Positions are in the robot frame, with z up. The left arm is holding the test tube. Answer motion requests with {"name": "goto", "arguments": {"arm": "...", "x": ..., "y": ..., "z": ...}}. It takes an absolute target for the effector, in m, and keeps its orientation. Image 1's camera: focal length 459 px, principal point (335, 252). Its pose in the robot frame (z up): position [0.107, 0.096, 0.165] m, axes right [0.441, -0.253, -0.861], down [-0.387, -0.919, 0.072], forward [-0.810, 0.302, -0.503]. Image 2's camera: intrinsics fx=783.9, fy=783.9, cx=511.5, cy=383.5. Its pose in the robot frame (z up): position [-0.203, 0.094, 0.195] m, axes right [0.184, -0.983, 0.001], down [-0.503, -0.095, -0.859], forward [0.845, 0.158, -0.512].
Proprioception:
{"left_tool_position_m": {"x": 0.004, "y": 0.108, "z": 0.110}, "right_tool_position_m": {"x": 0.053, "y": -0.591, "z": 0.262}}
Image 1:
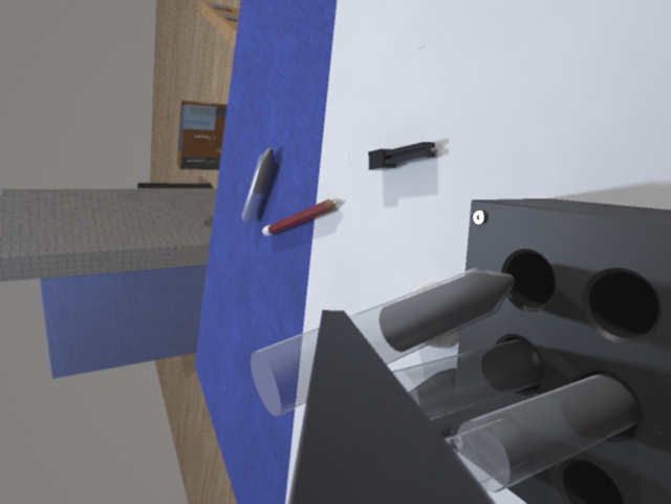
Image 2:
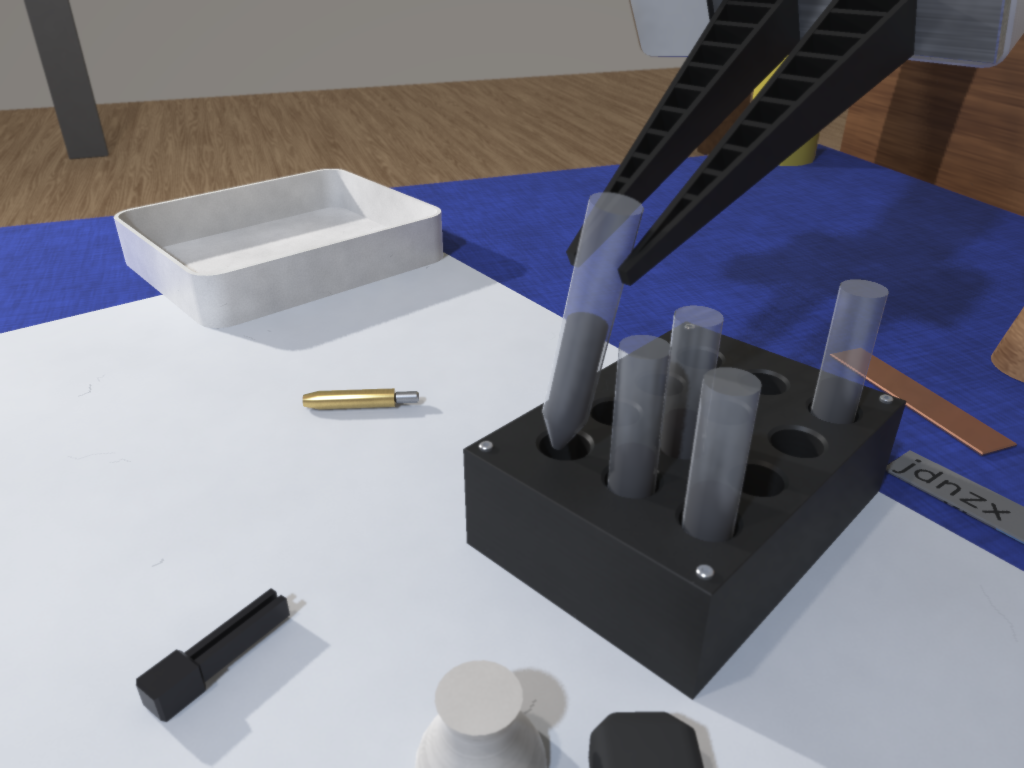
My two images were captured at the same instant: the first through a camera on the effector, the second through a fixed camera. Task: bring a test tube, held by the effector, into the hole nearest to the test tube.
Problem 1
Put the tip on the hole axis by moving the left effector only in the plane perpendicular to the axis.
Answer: {"name": "goto", "arguments": {"arm": "left", "x": 0.009, "y": 0.106, "z": 0.110}}

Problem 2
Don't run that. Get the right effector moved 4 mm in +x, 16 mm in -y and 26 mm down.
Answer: {"name": "goto", "arguments": {"arm": "right", "x": 0.057, "y": -0.607, "z": 0.236}}
